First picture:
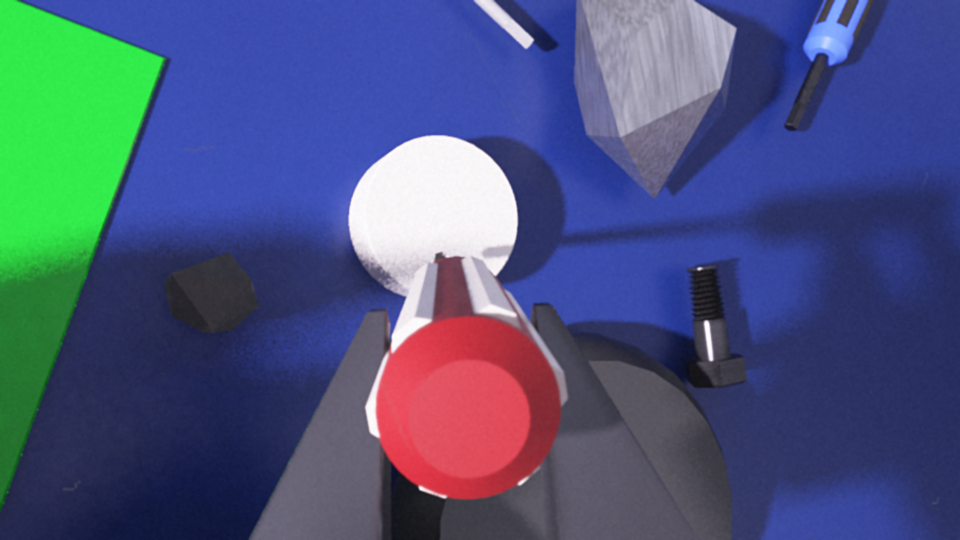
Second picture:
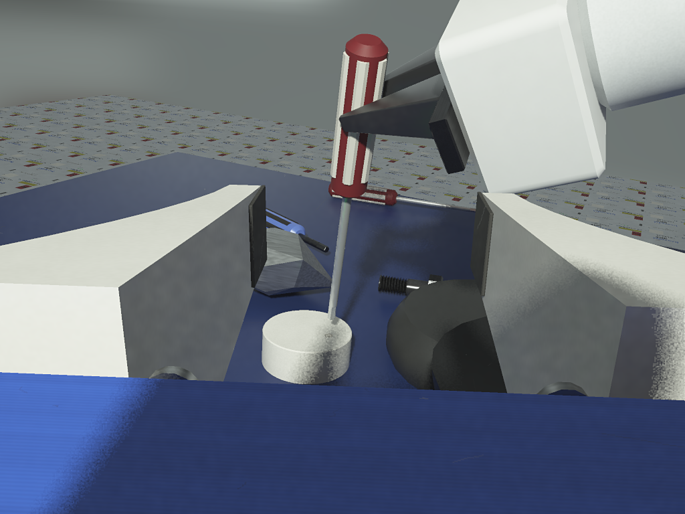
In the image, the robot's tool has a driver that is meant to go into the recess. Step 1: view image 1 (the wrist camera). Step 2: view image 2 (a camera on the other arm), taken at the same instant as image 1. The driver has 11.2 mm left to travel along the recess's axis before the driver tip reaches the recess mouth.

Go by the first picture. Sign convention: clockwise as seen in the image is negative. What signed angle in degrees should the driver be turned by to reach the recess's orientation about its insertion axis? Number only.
18
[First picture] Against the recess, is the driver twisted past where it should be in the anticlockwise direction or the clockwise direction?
clockwise
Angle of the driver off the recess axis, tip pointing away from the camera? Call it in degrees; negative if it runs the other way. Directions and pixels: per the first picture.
21
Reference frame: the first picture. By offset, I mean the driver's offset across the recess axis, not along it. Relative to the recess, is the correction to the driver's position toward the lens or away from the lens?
Away from the lens
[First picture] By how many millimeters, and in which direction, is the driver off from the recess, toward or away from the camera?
0.9 mm toward the camera
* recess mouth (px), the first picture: (441, 258)
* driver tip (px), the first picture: (452, 259)
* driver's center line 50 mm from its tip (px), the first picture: (454, 279)
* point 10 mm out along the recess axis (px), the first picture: (453, 256)
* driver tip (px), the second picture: (331, 317)
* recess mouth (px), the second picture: (328, 335)
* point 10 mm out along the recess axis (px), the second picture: (330, 318)
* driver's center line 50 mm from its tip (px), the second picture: (340, 246)
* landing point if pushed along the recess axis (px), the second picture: (329, 336)
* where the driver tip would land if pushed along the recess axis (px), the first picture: (438, 261)
